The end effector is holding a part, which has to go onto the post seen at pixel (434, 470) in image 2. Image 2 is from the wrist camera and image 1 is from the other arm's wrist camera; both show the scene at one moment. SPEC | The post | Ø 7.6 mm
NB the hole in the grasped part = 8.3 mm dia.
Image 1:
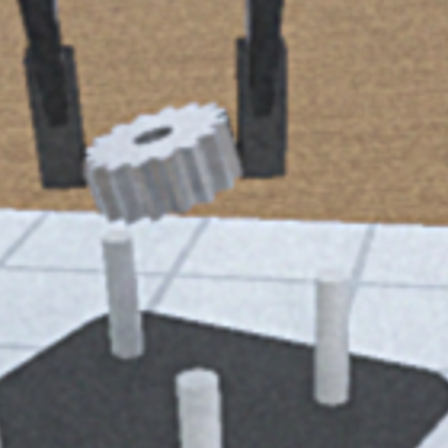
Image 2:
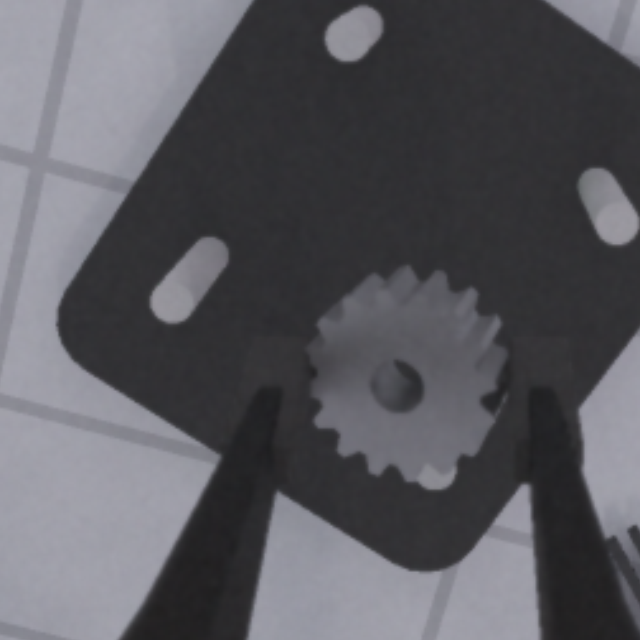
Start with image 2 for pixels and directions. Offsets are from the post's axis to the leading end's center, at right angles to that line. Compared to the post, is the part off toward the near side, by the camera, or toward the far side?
Toward the near side, 31.8 mm.
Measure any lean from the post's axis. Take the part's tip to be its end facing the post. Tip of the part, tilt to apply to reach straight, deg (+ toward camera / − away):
-2°
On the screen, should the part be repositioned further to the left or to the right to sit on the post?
It should be repositioned further to the right.
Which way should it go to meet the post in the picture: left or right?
Right
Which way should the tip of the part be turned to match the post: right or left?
Left
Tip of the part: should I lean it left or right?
Left.
